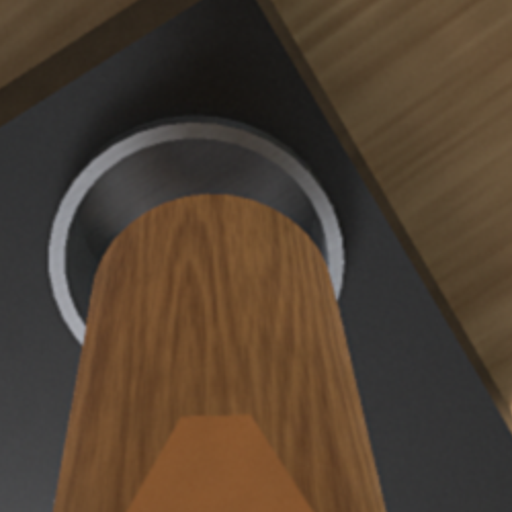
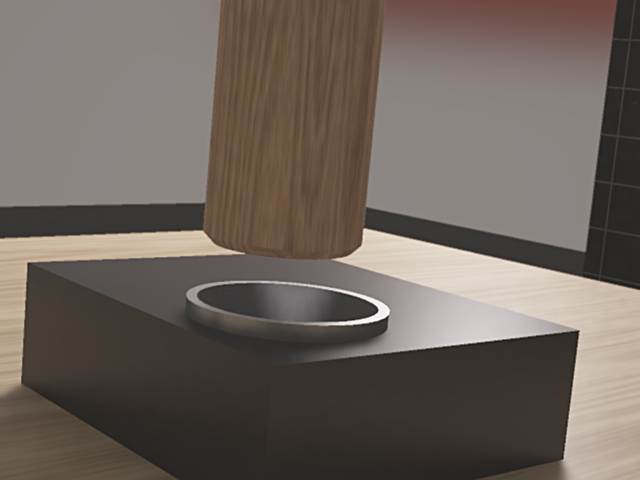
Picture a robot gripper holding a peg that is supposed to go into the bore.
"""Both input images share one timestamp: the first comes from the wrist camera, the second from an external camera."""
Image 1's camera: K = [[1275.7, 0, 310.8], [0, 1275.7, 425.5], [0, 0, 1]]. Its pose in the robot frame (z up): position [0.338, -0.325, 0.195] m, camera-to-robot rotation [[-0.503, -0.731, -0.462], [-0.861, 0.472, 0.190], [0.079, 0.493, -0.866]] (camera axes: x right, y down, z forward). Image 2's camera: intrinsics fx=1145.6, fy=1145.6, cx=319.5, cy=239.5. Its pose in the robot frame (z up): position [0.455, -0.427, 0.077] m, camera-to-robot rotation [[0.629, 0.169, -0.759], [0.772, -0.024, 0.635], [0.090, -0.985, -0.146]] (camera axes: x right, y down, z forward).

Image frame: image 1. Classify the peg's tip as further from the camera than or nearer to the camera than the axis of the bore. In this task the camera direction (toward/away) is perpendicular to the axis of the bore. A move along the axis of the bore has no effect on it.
Further
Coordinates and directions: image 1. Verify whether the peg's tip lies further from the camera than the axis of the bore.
Yes
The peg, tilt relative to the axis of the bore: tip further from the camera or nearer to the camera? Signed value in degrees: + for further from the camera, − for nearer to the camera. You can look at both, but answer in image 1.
0
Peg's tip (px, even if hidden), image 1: [213, 304]
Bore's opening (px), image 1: [197, 267]
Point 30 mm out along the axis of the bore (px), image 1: [198, 366]
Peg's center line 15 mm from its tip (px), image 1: [215, 355]
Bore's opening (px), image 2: [288, 301]
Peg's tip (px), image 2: [282, 246]
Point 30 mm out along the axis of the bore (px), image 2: [301, 150]
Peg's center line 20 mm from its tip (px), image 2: [290, 145]
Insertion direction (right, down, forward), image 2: [-0.09, 0.99, 0.15]
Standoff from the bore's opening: 10.7 mm
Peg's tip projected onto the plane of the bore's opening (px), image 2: [277, 299]
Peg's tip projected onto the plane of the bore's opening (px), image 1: [212, 272]
